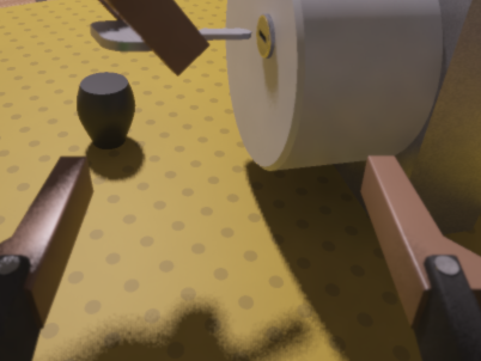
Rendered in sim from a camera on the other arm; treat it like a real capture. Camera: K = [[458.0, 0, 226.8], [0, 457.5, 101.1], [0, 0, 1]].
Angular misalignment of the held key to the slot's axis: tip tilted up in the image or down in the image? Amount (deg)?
Down, 1°
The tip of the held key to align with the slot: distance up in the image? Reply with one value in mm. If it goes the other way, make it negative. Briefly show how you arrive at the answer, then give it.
Tip at (249, 33), slot at (262, 36)
Gap along the axis ≈ 6.7 mm
Pushed straight in, it lands at (266, 32)
Its miss has a component of 3.3 px up in the image
Scale that way ≈ 2.66 px/mm
Offset = 3.3 / 2.66 = 1.2 mm
Answer: -1.2
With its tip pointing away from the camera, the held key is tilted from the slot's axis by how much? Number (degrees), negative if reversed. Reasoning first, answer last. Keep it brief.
If it were straight, the held key would be seen about 73° from end-on
It's seen about 59° from end-on
Its tail end leans 73 - 59 = 14° toward the camera, so its tip points away from the camera
Answer: 14
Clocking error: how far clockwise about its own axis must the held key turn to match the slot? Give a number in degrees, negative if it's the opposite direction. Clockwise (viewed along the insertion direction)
8
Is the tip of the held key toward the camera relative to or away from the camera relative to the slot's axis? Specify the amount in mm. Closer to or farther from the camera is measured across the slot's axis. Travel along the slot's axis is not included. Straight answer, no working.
Toward, 4.9 mm
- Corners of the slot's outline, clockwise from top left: (259, 28), (266, 38), (265, 44), (258, 34)
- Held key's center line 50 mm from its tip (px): (115, 35)
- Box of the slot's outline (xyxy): [258, 28, 266, 44]
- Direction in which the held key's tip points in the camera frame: [0.88, -0.08, 0.47]
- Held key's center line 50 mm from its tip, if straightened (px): (110, 38)
